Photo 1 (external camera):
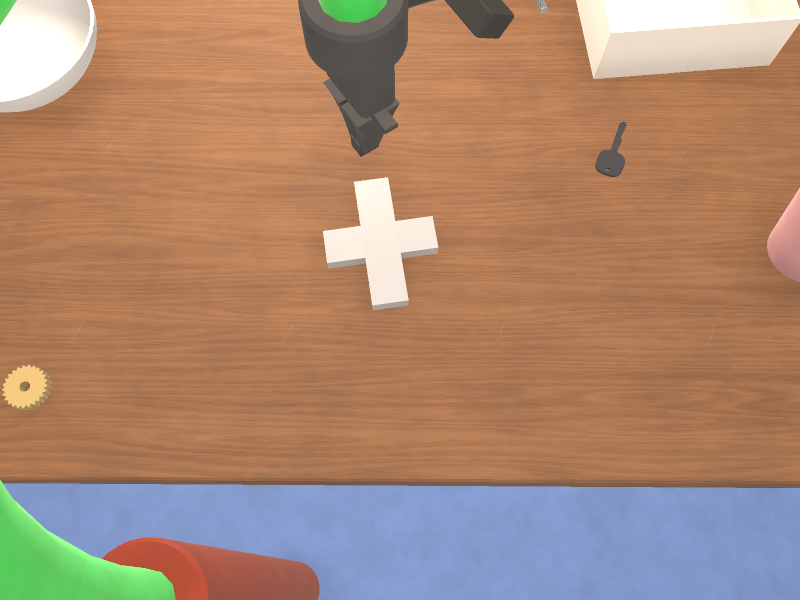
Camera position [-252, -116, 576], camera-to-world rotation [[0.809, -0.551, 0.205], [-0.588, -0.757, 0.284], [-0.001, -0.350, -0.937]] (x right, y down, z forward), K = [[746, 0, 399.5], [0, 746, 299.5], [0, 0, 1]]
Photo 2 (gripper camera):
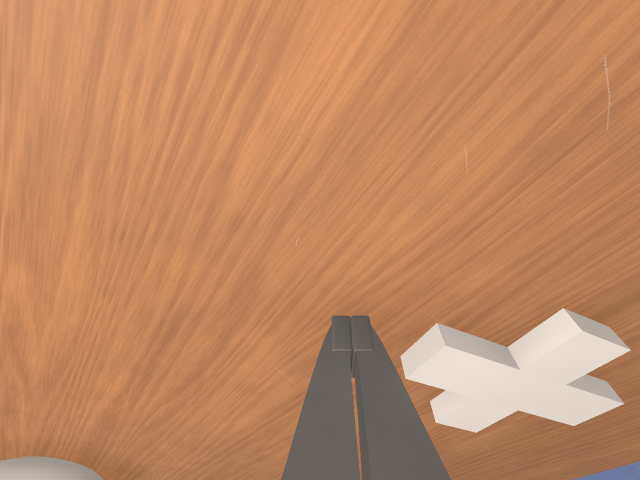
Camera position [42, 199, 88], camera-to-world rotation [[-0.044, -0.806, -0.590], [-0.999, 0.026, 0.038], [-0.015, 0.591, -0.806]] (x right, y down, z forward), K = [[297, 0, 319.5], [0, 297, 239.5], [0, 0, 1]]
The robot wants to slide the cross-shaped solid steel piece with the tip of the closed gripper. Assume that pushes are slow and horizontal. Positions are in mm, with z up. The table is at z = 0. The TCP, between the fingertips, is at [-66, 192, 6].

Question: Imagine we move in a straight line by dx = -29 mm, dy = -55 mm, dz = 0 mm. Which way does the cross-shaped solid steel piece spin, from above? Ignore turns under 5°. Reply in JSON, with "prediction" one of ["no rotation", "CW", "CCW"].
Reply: {"prediction": "no rotation"}

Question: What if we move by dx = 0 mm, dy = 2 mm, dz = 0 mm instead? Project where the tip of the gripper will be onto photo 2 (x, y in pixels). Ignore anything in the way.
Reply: [345, 329]

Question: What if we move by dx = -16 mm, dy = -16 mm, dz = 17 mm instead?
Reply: [389, 385]

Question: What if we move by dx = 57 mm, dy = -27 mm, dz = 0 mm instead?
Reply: [437, 217]
